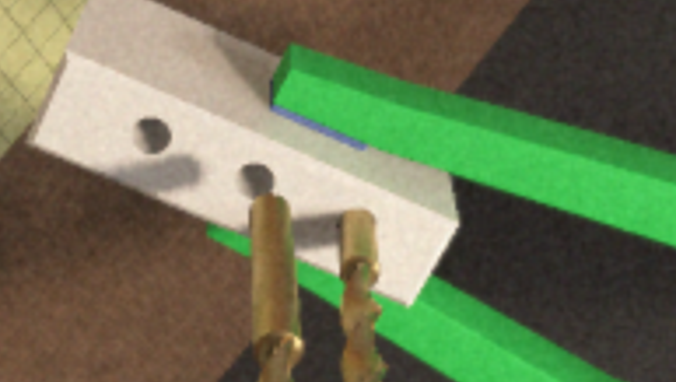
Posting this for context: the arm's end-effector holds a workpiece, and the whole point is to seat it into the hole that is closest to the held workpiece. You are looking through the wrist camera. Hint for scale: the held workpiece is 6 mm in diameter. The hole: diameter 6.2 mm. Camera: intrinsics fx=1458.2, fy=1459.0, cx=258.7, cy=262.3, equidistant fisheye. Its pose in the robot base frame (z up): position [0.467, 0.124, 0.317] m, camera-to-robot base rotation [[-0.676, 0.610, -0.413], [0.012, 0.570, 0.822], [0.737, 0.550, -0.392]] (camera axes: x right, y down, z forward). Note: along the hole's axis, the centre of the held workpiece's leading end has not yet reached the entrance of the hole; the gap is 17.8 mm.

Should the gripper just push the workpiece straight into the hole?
No. Tilt the workpiece's rear end 3.3° left and 2.5° toward the camera, pivoting on its leading end. Move the workpiece 3 mm left and 4 mm away from the camera. Then slide it straight in.
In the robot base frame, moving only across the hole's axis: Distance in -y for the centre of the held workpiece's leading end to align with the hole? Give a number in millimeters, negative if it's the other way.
-3
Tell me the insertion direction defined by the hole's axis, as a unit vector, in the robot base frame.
[-0.67, 0.46, -0.58]
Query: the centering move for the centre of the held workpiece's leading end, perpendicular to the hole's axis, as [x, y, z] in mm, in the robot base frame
[3.1, 3.3, -1.0]
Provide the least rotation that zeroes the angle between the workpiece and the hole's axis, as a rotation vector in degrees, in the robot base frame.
[3, 3, -1]
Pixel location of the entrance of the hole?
[255, 181]
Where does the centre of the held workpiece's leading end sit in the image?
[270, 210]
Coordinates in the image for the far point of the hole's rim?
[253, 199]
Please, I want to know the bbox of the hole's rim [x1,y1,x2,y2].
[234, 162, 275, 199]
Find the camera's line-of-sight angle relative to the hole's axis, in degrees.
24.6
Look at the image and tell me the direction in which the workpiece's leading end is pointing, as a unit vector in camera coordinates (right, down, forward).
[-0.02, -0.51, 0.86]
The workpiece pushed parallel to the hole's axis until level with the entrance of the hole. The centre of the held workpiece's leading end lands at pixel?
[273, 159]
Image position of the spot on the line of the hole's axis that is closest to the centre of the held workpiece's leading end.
[250, 233]
